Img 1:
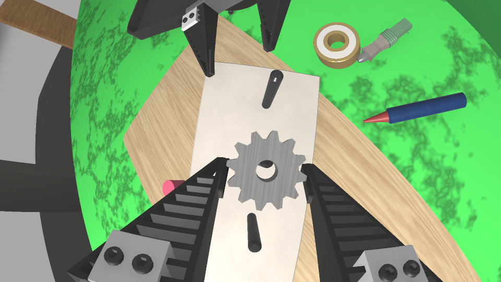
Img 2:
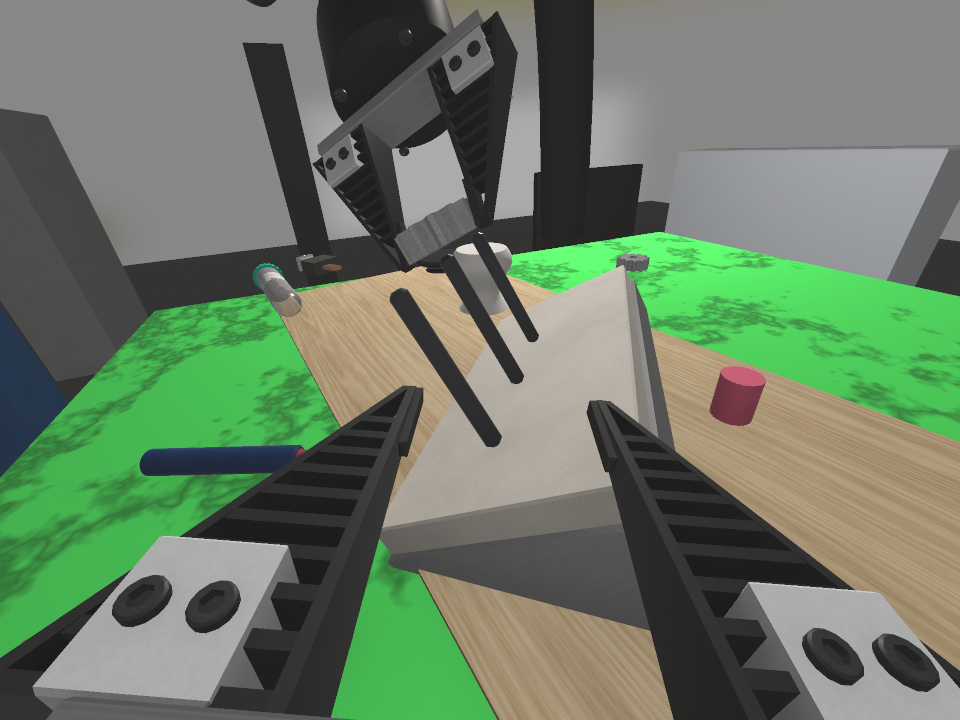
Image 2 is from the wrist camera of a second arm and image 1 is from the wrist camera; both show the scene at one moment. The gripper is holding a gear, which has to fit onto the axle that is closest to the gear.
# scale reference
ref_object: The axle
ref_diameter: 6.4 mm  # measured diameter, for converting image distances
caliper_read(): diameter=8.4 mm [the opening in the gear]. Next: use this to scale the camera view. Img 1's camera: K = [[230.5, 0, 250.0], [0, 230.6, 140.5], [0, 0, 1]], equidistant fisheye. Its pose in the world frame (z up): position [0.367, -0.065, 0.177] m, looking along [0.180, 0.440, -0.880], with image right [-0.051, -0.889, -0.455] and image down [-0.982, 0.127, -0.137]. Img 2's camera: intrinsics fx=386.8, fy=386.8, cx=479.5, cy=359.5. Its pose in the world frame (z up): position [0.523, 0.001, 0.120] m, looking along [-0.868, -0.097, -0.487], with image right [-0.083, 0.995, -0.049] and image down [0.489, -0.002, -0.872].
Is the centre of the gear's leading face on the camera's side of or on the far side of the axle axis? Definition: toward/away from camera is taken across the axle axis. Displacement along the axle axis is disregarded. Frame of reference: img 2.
Far side

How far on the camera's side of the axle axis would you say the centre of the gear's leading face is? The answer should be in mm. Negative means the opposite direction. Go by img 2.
-2.9

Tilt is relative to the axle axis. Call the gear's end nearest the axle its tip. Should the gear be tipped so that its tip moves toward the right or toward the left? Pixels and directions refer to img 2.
Its tip should move toward the right.

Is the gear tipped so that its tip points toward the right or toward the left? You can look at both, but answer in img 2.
Its tip points toward the left.

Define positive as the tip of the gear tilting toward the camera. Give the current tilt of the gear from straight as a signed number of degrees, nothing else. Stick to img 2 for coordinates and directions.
2
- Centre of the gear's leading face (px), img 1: [265, 168]
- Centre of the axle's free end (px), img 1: [267, 160]
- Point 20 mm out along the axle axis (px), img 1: [272, 161]
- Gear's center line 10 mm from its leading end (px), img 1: [266, 170]
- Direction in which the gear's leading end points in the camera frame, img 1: [0.01, 0.05, 1.00]
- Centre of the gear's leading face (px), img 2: [444, 245]
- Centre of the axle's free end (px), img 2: [444, 255]
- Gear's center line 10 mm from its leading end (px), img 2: [431, 221]
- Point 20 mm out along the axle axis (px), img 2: [415, 207]
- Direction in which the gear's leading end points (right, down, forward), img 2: [0.47, 0.84, 0.27]
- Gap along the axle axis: 3.2 mm
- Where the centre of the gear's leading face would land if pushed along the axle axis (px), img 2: [449, 252]
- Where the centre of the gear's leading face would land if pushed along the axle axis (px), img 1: [264, 168]

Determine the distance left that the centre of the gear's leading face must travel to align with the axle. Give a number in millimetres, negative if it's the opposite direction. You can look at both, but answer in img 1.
-1.0

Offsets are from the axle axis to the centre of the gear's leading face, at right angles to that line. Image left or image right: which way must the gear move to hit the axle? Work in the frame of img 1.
Image right

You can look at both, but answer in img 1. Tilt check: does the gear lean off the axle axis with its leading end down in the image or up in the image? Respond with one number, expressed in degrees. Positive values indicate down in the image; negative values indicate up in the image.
-2

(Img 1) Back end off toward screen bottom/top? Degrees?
Toward screen bottom, 2°
